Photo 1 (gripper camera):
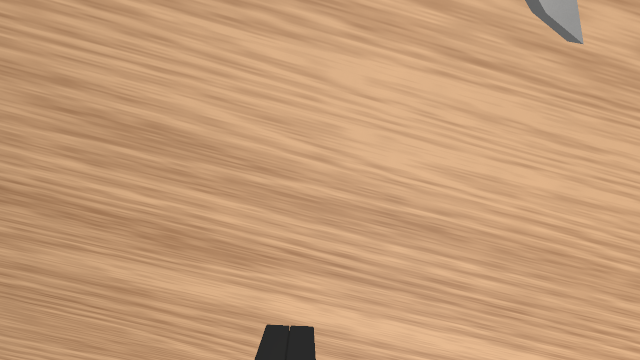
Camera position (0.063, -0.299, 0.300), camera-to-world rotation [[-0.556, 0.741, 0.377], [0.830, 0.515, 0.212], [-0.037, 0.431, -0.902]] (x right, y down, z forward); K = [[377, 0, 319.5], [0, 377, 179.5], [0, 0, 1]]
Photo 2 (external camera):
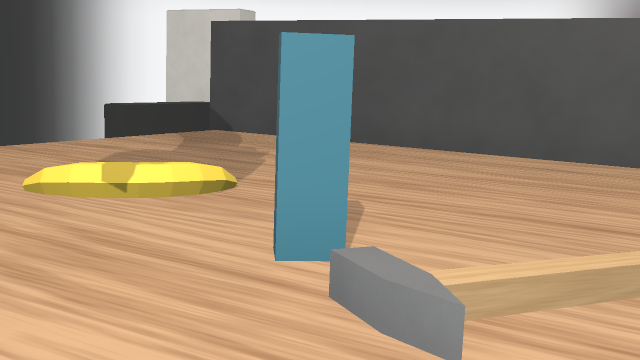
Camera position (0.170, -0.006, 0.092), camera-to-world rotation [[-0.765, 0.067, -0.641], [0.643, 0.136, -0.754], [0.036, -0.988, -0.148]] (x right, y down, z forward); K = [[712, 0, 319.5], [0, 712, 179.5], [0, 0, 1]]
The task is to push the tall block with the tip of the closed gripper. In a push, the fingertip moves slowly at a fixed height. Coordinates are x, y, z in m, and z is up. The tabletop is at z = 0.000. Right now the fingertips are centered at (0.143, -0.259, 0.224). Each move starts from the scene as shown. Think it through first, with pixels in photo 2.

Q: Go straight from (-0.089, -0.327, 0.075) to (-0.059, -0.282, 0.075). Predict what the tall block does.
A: Center of mass: (311, 147)
Path: (303, 103) to (312, 108)
The push is 0.075 m up, and the edge of the base is 0.013 m past the center of mass.
Tipping takes table friction over about 0.2, and most tables have more.
Answer: It starts to tip over.

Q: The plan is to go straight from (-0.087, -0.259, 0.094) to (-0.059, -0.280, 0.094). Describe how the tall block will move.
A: Center of mass: (311, 147)
Path: (386, 72) to (317, 69)
The push is 0.094 m up, and the edge of the base is 0.017 m past the center of mass.
Tipping takes table friction over about 0.2, and most tables have more.
Answer: It starts to tip over.
